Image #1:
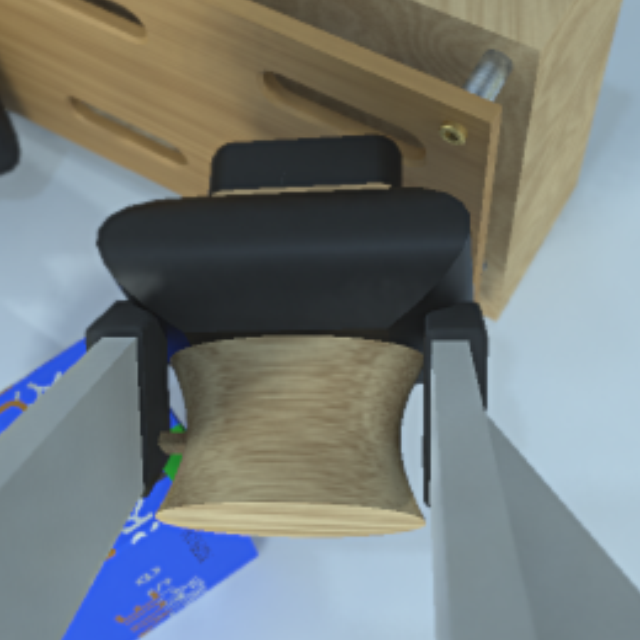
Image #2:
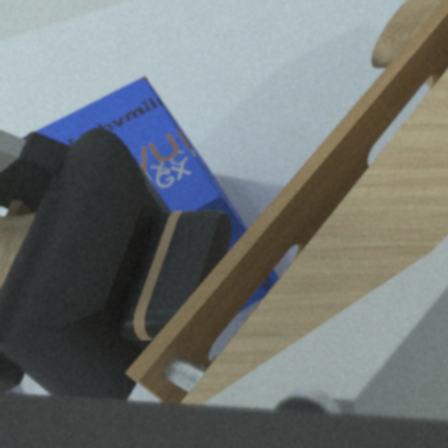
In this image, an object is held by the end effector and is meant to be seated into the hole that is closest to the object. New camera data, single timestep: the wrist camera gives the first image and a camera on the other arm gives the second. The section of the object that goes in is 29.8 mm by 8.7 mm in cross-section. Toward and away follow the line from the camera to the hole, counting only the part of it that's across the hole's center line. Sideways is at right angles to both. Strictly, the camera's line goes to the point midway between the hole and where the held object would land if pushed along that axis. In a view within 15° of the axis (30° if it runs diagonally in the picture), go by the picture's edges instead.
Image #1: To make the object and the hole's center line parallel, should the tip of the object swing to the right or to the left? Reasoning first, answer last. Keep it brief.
Tip at [306, 152]
50 mm back along its center line: [290, 459]
If it were straight, that would be at [127, 416]
The difference has a component of 156.2 px to the right
At about 7.08 px/mm, that's 156.2 / 7.08 = 22.1 mm
Its rear end leans asin(22.1 / 50) = 26° that way, so its tip points to the left
=> Right

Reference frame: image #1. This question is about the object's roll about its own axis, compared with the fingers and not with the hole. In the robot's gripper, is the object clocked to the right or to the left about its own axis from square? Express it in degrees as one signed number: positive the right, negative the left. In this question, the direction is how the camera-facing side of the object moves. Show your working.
Across its tip, its midline runs from [218, 157] to [397, 148]
Square in the fingers, that would run from [217, 154] to [397, 151]
So it's rolled about 4° to the left
=> -4

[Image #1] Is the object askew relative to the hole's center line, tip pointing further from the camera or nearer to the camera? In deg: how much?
12° further

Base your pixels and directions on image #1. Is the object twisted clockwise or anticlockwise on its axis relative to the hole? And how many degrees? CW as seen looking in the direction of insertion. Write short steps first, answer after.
Across its tip, its midline runs from [218, 157] to [397, 148]
Matched to the hole, that would run from [217, 154] to [397, 151]
So it's rolled about 4° anticlockwise
=> 4° anticlockwise

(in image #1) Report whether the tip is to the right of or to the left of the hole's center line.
Left

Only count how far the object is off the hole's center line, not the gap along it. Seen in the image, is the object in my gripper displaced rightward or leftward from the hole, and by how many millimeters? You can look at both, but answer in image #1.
Leftward, 1.5 mm

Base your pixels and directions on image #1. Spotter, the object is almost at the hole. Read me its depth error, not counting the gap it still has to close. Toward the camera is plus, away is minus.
+2.4 mm

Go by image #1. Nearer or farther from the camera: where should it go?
farther

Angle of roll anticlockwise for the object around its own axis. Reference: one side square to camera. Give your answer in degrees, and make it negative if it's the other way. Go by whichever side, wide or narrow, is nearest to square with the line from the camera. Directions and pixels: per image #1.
10
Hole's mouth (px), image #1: [340, 119]
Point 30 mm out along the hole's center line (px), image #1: [241, 266]
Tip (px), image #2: [211, 271]
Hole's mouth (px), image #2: [248, 296]
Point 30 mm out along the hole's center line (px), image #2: [144, 241]
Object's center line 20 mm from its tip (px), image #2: [117, 274]
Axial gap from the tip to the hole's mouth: 9.3 mm
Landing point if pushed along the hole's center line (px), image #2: [245, 289]
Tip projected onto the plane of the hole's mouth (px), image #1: [336, 108]

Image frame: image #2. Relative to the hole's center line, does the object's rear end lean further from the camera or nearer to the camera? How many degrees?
7° nearer

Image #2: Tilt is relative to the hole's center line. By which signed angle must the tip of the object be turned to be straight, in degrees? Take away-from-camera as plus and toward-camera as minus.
-7°

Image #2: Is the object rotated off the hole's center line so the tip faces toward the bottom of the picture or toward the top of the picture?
Up

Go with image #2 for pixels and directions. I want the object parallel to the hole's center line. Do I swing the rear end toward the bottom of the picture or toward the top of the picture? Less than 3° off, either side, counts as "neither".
Up
